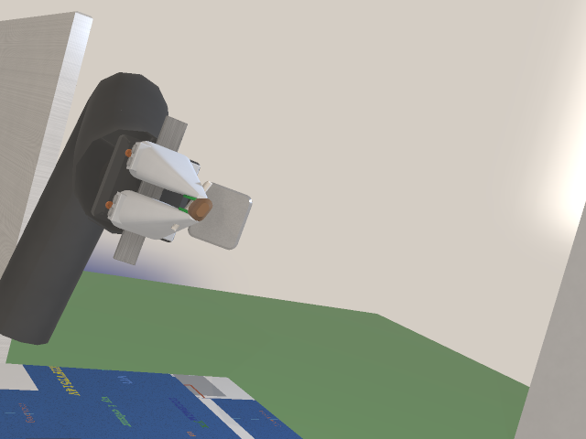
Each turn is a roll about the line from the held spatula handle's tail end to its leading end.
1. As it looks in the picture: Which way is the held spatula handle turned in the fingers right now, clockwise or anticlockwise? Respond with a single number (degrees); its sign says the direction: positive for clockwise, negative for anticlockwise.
18
